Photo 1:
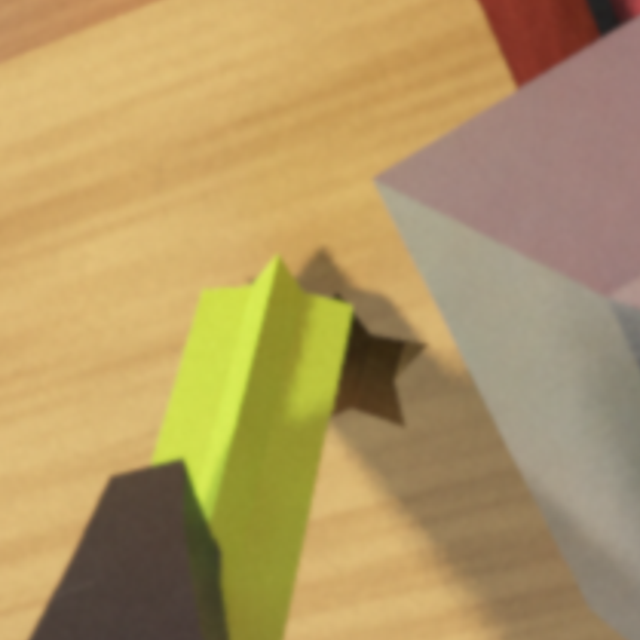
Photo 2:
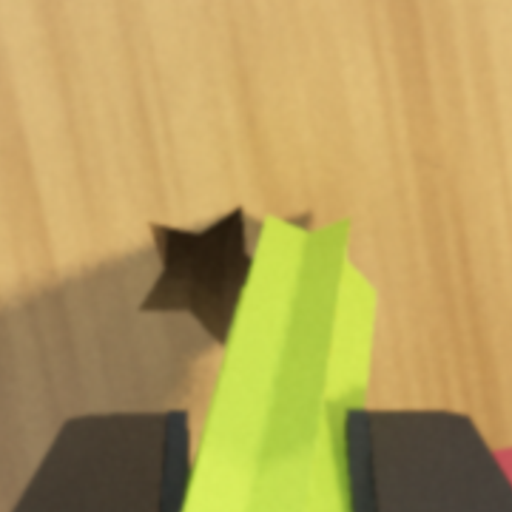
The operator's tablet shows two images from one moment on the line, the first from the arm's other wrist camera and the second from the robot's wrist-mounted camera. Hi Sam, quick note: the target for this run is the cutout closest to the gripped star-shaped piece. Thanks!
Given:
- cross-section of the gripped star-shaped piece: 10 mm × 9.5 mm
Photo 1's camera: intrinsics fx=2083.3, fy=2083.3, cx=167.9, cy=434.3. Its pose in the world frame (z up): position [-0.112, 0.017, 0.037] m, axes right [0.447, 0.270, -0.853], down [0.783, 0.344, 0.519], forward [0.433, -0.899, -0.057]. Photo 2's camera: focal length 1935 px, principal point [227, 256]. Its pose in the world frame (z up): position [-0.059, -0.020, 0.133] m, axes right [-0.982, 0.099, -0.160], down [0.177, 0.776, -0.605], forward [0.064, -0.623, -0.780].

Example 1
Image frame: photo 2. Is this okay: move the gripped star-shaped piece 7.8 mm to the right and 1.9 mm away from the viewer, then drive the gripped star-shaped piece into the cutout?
No. That move goes the wrong way. Swing the gripped star-shaped piece's back end 6° to the right, pivoting on its tip. Twist it 10° anticlockwise, as seen from its back end. Shift the gripped star-shaped piece 7.8 mm to the left and 1.9 mm away from the viewer. Then slide it straight in.
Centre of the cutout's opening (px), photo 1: [346, 368]
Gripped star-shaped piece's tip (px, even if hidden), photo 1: [278, 311]
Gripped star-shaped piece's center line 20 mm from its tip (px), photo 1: [227, 513]
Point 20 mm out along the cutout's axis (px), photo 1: [293, 542]
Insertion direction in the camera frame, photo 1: [0.23, -0.57, 0.79]
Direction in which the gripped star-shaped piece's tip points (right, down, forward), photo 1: [0.19, -0.65, 0.74]
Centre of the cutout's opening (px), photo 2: [207, 274]
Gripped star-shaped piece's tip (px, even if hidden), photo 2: [309, 266]
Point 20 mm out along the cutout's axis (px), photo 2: [203, 373]
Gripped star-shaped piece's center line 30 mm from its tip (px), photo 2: [275, 437]
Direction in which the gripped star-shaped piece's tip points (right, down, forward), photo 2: [0.11, -0.34, 0.93]
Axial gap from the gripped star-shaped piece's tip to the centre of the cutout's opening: 4.3 mm
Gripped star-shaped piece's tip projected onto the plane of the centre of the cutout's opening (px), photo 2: [307, 248]
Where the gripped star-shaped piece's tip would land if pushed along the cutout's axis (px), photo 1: [290, 277]

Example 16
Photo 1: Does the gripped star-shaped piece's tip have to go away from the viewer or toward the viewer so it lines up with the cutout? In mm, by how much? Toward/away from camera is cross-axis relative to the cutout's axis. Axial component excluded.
Away, 5.7 mm

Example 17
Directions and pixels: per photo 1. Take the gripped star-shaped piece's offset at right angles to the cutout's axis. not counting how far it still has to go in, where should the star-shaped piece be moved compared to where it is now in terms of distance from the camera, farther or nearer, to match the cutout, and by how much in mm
farther, 5.7 mm
